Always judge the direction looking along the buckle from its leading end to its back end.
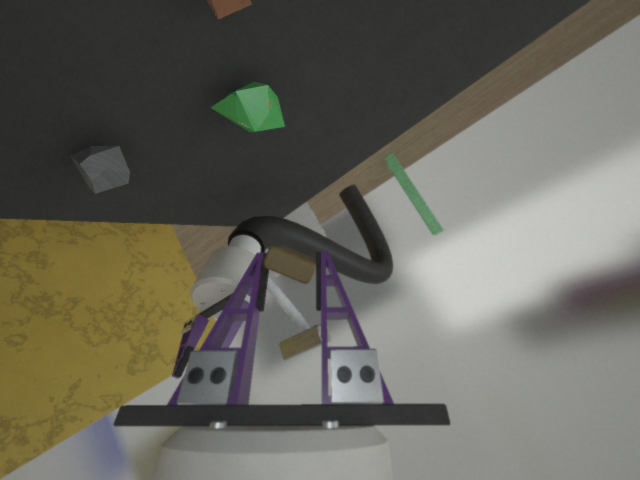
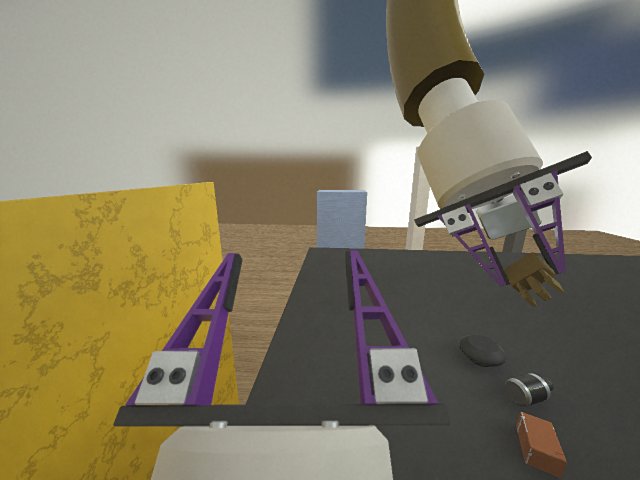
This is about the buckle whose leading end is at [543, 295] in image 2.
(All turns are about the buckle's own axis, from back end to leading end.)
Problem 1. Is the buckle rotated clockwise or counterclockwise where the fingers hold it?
Counterclockwise

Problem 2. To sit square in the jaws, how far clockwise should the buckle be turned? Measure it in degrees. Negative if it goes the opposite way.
24
